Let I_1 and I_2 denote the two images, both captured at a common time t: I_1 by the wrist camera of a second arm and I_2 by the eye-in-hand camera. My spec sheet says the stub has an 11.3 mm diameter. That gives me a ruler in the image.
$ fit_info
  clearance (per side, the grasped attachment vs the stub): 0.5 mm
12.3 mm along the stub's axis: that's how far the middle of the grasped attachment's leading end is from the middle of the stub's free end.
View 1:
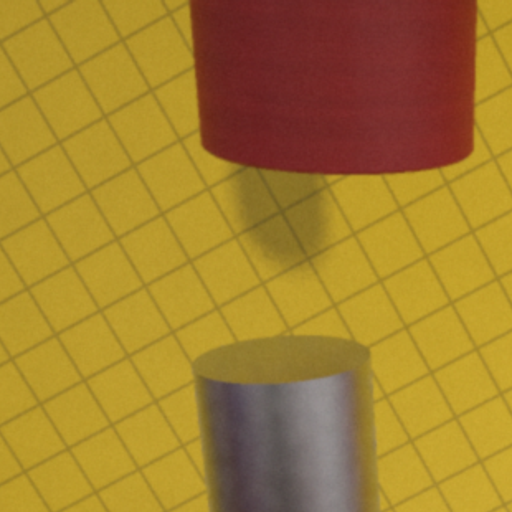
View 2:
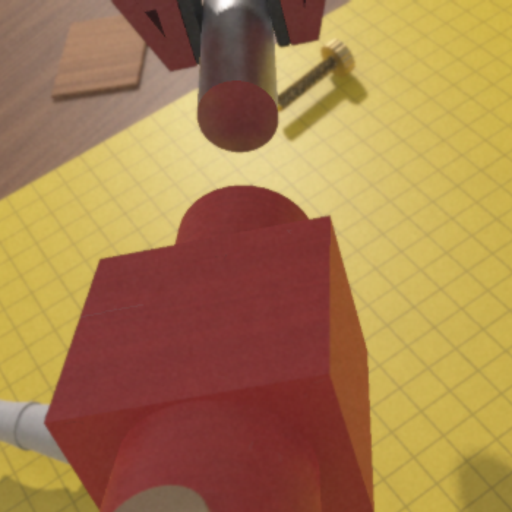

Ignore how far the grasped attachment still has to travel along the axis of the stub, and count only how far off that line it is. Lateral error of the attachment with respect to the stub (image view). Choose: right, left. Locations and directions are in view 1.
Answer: Right

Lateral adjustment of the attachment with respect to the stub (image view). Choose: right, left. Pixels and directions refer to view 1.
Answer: Left

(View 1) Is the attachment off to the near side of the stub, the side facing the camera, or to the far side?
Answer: far

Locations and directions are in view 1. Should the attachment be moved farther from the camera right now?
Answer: No

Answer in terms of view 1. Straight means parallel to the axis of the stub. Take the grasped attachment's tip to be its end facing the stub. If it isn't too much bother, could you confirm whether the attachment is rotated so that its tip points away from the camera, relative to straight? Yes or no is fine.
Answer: Yes

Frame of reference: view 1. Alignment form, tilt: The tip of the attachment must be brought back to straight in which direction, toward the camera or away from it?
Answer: The tip must be brought back 6.0° toward the camera.
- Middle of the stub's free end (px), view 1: (283, 357)
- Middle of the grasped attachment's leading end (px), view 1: (340, 147)
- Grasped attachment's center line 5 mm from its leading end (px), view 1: (338, 76)
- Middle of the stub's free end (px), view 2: (238, 117)
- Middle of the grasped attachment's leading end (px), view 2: (248, 244)
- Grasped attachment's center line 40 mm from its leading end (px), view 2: (220, 458)
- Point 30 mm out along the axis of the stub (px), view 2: (238, 255)
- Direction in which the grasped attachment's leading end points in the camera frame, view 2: [-0.04, -0.65, 0.76]
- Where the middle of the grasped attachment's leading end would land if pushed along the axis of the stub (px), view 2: (247, 192)
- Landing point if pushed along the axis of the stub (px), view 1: (351, 311)

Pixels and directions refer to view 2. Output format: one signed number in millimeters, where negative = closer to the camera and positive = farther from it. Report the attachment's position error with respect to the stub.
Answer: 12.5

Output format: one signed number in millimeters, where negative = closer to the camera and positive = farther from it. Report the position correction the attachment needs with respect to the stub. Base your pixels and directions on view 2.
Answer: -12.5
